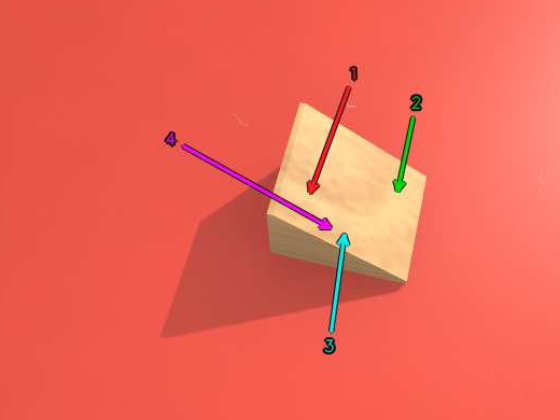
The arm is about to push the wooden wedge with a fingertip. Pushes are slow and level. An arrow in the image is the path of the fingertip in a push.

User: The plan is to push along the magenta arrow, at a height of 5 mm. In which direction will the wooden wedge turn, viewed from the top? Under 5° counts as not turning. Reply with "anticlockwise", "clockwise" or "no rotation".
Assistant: anticlockwise
